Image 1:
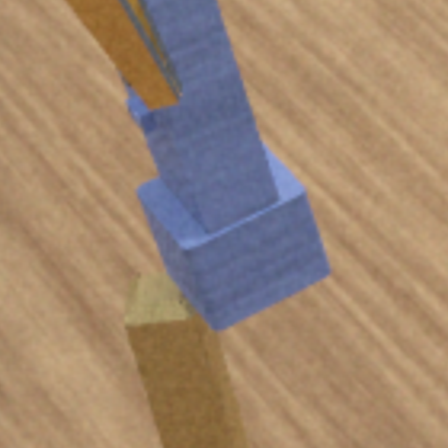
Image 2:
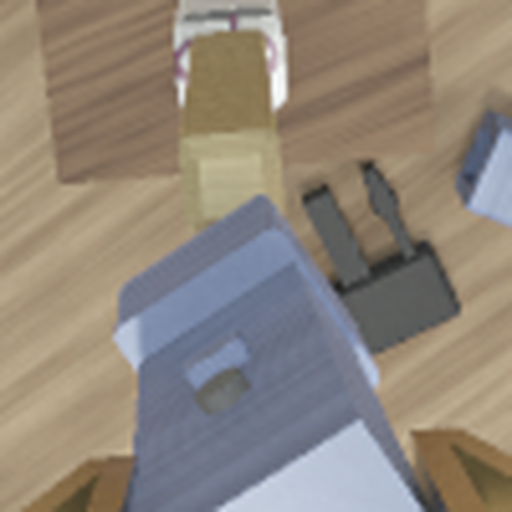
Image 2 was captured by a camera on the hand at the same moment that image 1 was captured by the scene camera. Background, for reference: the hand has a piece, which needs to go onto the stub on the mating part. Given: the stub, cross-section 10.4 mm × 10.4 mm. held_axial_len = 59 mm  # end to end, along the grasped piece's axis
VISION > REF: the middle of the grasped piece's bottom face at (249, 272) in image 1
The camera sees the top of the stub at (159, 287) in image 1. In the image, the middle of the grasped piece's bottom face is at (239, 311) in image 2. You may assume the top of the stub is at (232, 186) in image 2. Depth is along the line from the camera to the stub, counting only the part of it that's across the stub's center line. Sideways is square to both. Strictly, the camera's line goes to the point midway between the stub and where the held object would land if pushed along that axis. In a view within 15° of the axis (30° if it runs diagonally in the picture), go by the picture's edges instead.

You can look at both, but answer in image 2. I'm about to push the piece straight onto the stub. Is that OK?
No. Swing the piece's back end 2.9° to the left and 4.7° further from the camera, pivoting on its leading end. Turn it 28.6° clockwise, as seen from its back end. Move the piece 13.2 mm nearer to the camera. Then guide it straight on.

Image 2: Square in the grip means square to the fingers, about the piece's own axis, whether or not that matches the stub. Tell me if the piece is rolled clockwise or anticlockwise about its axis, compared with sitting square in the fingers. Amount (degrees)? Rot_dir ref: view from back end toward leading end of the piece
28.7° anticlockwise
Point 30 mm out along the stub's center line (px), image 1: (111, 129)
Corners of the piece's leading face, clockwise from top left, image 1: (164, 271), (280, 213), (335, 274), (216, 335)
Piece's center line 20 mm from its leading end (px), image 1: (211, 165)
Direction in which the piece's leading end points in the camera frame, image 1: [0.11, 0.79, 0.61]
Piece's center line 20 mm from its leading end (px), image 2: (251, 373)
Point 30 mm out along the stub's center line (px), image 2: (233, 287)
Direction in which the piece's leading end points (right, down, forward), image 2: [0.00, -0.18, 0.98]
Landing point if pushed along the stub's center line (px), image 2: (239, 307)
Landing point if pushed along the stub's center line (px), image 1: (251, 279)
